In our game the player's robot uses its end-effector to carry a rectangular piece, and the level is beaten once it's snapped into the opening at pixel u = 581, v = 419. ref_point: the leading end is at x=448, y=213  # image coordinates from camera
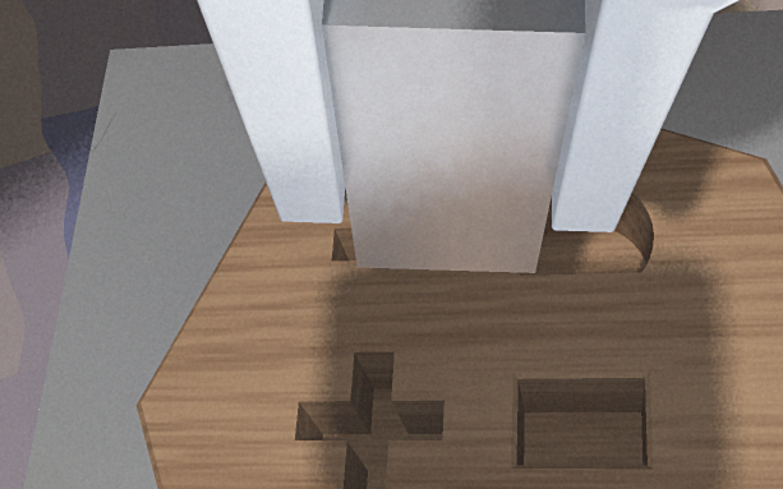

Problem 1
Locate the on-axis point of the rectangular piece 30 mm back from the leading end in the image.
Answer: x=452, y=62
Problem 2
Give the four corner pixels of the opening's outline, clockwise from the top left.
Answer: x=517, y=377, x=645, y=375, x=647, y=464, x=516, y=463
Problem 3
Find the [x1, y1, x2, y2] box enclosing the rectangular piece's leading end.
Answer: [357, 156, 535, 273]
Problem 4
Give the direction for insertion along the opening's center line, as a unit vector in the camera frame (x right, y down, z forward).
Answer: [0.14, 0.37, 0.92]
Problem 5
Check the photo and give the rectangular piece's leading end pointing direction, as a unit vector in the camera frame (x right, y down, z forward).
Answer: [-0.01, 0.35, 0.94]
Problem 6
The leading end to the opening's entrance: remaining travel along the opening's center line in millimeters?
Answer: 60.9 mm
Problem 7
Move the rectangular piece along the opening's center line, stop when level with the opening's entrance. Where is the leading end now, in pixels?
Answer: x=493, y=390
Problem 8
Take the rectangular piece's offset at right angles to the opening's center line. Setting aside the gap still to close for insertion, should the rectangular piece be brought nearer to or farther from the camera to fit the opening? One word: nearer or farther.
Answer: nearer
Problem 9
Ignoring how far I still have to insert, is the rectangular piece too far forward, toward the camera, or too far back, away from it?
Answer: It's too far back.
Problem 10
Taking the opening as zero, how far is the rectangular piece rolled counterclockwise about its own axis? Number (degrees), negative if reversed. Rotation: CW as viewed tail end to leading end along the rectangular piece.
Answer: +1
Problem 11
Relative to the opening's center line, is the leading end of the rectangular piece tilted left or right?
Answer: left
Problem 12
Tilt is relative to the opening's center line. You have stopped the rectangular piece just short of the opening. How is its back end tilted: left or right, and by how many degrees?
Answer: Right, 8°
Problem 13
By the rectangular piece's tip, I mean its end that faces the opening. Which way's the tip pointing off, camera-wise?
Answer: Away from the camera.
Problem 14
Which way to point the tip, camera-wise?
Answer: Toward the camera.
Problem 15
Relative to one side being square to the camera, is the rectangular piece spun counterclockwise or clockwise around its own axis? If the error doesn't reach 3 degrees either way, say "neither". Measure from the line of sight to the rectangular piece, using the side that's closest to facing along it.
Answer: neither
